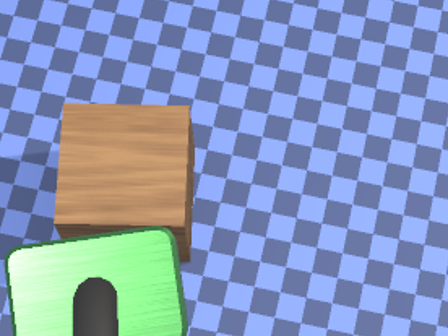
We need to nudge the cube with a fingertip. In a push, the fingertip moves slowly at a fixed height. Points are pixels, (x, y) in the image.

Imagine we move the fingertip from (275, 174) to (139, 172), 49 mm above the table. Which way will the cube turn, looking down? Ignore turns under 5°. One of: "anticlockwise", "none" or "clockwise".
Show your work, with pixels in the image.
In the image, it goes mostly left.
The center of mass is at (128, 184). Projected to the push's height, it's at (124, 171).
The push's line passes through the center of mass.
Pushing left, through the center of mass, slides it with almost no turn.
Answer: none
